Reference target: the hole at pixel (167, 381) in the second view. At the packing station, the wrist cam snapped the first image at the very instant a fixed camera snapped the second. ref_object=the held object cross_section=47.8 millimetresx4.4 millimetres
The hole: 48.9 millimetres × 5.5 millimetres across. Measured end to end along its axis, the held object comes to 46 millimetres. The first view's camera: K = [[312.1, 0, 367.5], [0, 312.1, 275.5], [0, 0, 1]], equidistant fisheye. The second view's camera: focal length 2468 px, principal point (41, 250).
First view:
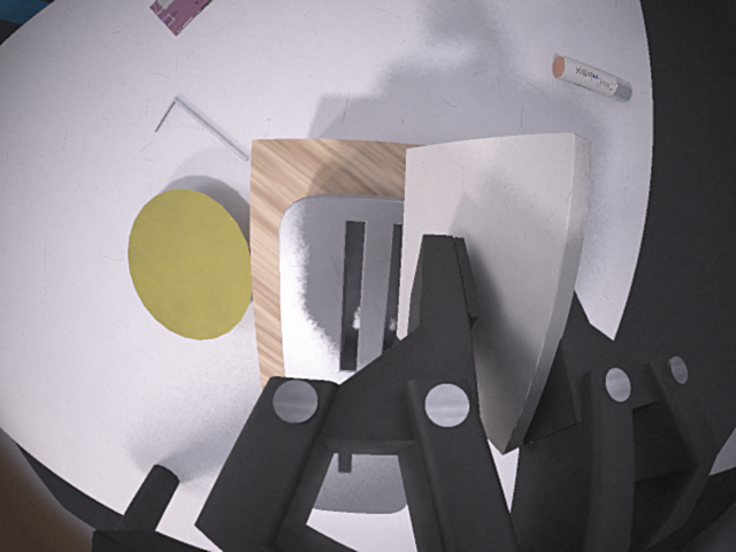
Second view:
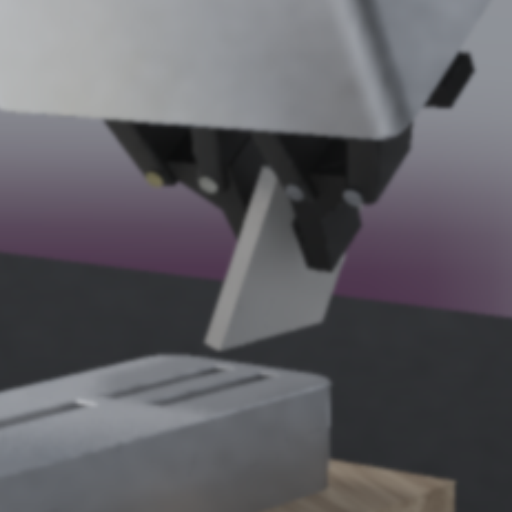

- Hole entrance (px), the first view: (351, 303)
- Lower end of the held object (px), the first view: (409, 247)
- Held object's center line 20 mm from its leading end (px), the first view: (454, 270)
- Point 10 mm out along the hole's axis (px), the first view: (348, 317)
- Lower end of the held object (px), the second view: (264, 332)
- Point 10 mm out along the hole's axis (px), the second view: (168, 340)
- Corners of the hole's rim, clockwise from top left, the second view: (96, 395), (215, 365), (234, 367), (115, 398)
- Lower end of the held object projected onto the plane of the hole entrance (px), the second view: (263, 376)
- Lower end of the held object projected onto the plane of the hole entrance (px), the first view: (405, 239)
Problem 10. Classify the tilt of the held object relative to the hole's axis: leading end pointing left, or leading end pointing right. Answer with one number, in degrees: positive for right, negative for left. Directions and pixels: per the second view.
-16
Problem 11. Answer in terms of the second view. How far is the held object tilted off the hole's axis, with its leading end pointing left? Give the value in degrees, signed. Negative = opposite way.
16
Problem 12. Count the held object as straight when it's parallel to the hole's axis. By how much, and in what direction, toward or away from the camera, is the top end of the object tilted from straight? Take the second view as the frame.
11° toward the camera
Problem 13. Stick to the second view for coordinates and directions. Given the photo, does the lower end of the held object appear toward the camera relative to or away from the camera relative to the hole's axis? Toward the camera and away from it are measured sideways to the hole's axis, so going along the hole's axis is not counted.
Away
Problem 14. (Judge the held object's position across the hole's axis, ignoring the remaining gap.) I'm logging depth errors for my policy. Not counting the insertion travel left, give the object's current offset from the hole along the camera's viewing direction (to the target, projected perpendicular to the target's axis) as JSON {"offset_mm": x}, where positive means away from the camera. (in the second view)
{"offset_mm": 9}
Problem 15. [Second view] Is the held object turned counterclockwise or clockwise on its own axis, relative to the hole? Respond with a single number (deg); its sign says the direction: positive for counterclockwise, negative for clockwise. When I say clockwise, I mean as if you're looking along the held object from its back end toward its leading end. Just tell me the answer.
2
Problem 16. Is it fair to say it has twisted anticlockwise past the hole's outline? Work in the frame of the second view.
Yes
